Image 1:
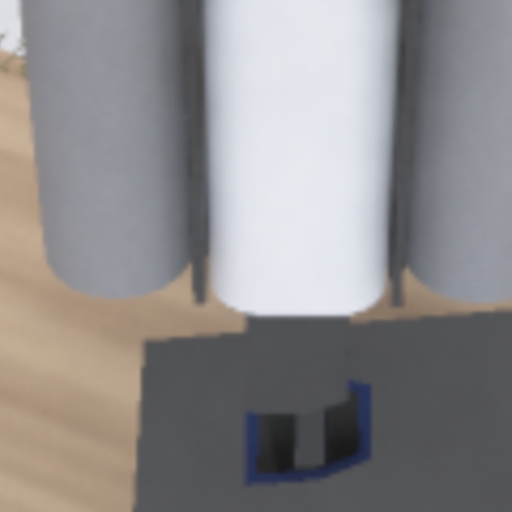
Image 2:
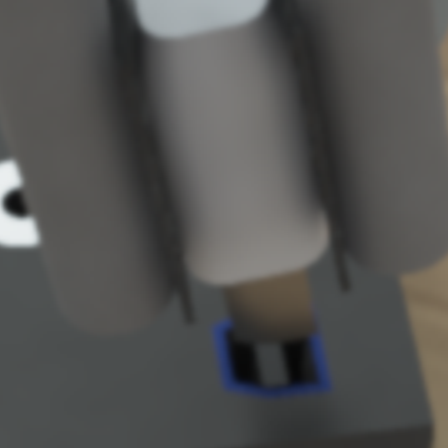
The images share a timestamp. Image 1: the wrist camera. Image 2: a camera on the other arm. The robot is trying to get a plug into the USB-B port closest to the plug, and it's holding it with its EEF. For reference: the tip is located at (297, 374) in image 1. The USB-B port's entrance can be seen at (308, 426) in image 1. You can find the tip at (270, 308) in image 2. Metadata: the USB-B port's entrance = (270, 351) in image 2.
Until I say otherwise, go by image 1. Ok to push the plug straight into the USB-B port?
No. Swing the plug's tail end 8.4° to the left, pivoting on its tip. Then guide it straight in.
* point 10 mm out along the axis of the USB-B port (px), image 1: (290, 341)
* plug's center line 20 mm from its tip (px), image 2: (240, 171)
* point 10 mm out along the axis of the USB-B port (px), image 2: (271, 282)
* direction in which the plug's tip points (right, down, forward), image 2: [0.16, 0.60, 0.79]
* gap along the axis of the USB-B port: 6.3 mm
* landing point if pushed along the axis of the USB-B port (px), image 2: (270, 351)
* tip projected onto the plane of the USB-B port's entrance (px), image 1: (308, 426)
